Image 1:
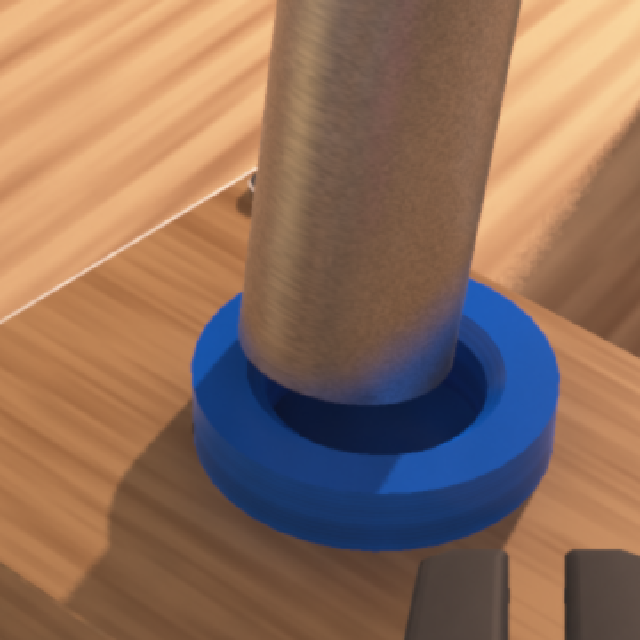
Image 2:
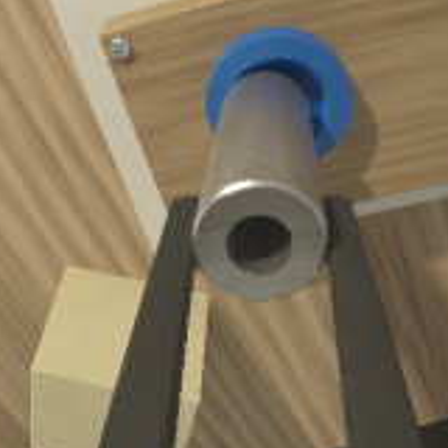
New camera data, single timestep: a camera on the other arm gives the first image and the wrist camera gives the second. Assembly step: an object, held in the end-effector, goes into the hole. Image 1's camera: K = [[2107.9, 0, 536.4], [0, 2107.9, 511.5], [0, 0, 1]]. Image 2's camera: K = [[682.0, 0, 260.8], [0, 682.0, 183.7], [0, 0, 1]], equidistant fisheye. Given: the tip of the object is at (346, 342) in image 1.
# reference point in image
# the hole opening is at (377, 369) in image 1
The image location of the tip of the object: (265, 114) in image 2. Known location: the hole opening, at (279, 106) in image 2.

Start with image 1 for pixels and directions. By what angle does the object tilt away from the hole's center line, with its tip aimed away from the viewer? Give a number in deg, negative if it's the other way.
-5.7
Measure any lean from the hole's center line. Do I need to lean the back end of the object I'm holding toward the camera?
Yes.
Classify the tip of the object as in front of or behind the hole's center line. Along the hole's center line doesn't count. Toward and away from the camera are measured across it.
Behind
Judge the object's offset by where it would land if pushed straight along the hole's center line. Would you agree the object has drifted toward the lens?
No
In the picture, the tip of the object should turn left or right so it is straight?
right
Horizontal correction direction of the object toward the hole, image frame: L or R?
R
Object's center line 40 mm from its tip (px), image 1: (395, 25)
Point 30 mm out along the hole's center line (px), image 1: (386, 151)
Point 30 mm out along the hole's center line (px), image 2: (282, 157)
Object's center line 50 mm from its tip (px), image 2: (262, 184)
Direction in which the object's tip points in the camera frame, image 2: [0.02, -0.40, 0.92]
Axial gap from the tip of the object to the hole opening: 2 mm
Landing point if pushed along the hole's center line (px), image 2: (265, 111)
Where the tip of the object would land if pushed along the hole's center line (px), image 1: (346, 355)
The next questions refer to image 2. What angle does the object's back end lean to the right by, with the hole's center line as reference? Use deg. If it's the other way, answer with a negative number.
-0.8
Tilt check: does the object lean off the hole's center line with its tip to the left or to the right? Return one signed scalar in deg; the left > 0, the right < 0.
-0.8
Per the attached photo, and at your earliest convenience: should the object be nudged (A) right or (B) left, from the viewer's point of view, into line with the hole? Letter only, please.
A
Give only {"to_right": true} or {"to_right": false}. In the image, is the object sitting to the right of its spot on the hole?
{"to_right": false}
